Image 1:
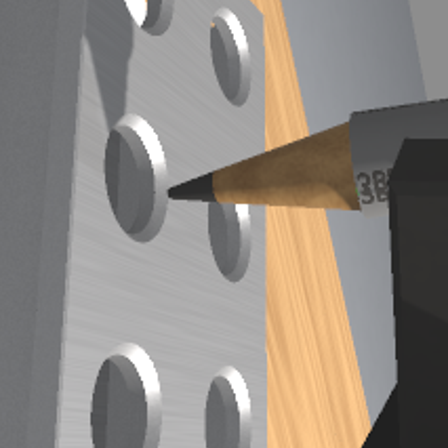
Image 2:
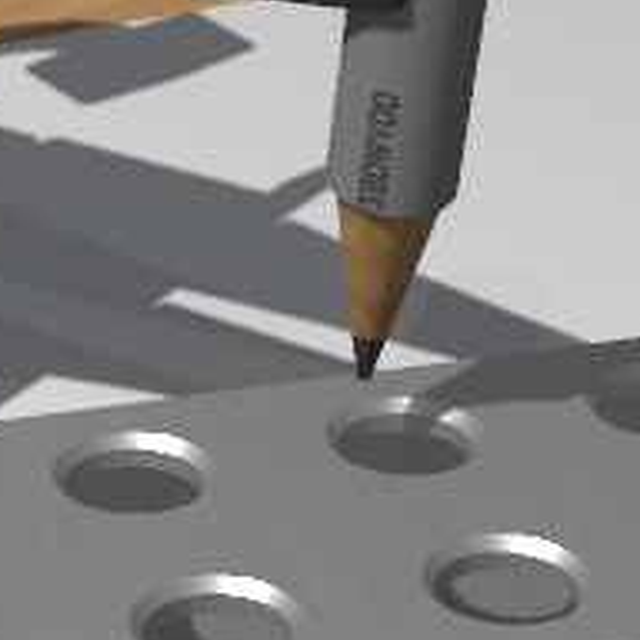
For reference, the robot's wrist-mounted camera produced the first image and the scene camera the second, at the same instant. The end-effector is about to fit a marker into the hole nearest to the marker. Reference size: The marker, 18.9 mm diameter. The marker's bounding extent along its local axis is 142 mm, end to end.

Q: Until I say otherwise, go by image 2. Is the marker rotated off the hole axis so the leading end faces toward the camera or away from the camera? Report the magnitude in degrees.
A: 5.3 degrees away

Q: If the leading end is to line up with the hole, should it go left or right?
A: Right

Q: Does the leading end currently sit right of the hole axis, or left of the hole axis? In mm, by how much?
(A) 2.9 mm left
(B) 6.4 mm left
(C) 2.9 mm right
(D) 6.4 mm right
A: B

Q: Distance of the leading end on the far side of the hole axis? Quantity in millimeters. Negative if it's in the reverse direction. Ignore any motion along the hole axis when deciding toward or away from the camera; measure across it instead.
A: 2.3

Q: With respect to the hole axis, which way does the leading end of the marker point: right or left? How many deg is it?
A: 5.0 degrees left

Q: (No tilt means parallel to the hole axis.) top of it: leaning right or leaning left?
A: right

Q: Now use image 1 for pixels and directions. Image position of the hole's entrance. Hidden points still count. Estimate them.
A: [138, 177]

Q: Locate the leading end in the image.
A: [169, 193]

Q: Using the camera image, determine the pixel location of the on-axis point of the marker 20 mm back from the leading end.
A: [284, 176]

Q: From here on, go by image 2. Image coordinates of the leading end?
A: [363, 377]

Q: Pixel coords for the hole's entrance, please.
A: [405, 435]

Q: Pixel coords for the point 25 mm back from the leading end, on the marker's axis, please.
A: [384, 231]

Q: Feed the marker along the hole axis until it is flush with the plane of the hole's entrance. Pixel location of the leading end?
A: [361, 425]

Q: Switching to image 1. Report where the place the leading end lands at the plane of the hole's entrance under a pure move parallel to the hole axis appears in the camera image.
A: [124, 199]

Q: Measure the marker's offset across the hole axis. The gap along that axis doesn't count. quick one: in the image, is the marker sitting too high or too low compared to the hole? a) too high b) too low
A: b

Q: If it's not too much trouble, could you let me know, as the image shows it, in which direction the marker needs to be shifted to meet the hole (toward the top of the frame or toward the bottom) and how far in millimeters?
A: Toward the top of the frame, 3.5 mm
